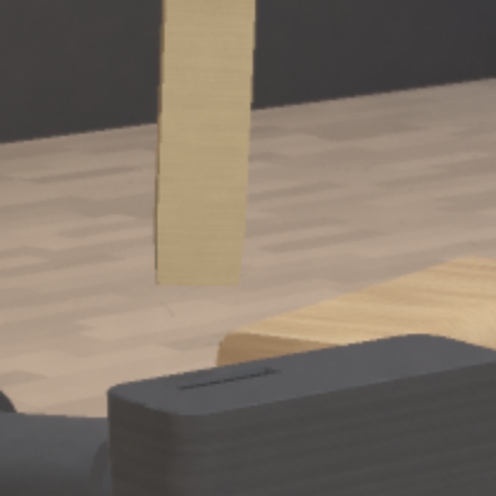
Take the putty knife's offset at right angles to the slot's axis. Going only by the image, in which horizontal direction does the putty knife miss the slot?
Leftward

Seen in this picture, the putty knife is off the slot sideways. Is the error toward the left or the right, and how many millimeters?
Toward the left, 3.4 mm

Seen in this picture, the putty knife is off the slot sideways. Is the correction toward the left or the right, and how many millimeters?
Toward the right, 3.4 mm

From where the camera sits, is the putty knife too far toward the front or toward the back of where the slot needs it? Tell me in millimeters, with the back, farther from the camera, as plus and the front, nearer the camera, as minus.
-4.0 mm

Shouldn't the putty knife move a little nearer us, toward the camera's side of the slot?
No

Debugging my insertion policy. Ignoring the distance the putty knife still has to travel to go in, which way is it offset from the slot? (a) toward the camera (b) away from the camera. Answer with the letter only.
a

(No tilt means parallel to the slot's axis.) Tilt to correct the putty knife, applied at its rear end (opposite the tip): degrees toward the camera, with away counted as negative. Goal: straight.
6°

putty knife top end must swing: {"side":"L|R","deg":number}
{"side":"L","deg":4}
